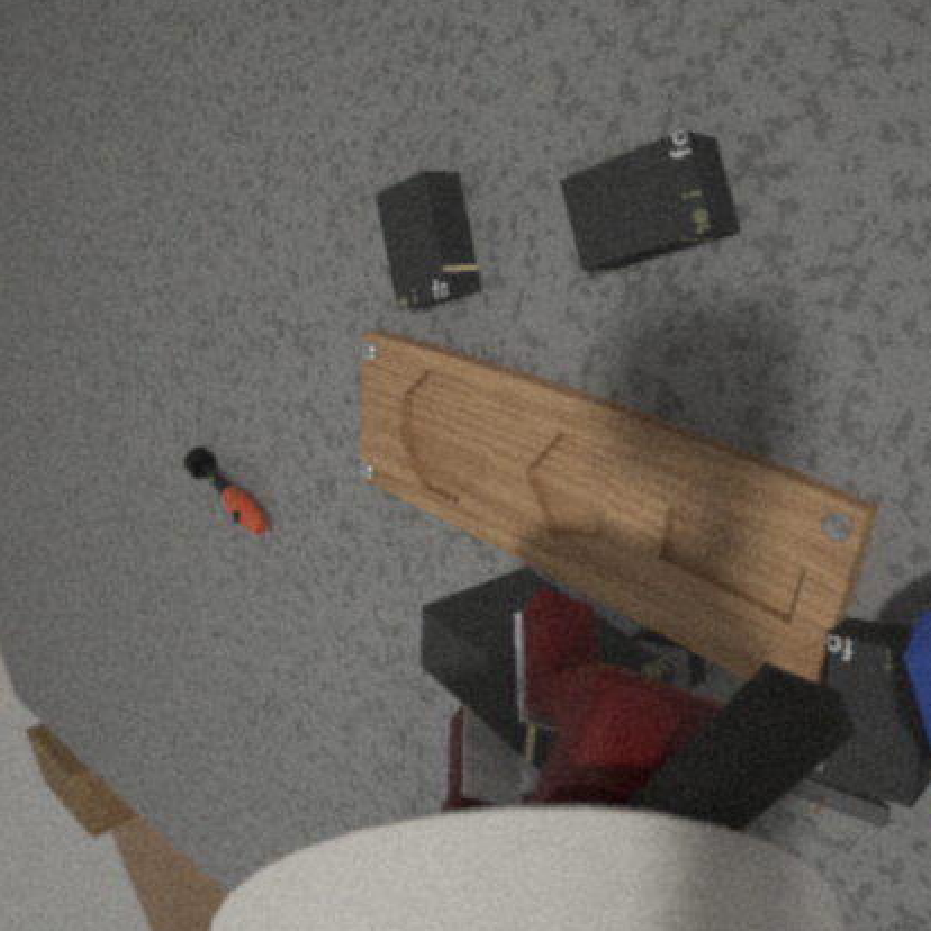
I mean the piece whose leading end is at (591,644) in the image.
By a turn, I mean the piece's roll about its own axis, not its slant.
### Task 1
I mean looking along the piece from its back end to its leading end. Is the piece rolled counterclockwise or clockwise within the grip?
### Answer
Counterclockwise
